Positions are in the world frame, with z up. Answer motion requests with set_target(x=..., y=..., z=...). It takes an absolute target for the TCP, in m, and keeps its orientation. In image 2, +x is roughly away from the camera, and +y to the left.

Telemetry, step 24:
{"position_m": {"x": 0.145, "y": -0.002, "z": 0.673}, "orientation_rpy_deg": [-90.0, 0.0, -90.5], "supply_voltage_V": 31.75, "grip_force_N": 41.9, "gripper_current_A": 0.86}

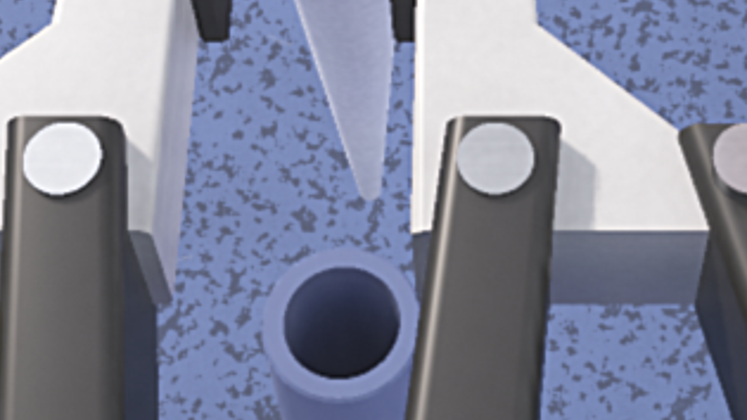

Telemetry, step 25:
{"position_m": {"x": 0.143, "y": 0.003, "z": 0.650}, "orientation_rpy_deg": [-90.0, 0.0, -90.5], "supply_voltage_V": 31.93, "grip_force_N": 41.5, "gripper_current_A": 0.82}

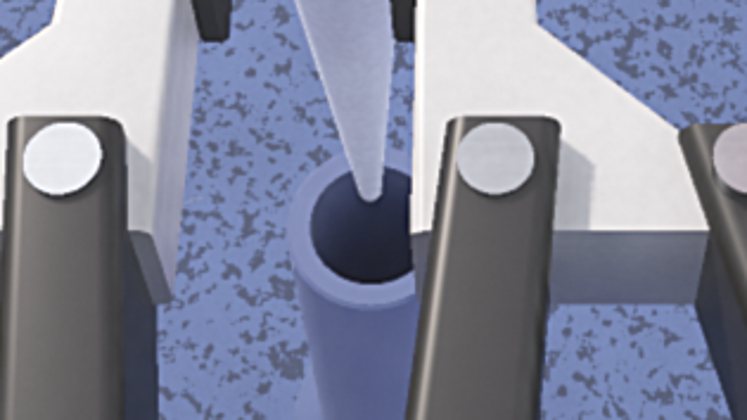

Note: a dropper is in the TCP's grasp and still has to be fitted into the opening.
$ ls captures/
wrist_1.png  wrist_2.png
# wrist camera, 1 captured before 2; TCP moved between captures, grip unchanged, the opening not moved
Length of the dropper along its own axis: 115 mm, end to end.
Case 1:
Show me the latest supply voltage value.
31.93 V

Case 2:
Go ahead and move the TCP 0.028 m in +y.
set_target(x=0.143, y=0.031, z=0.650)
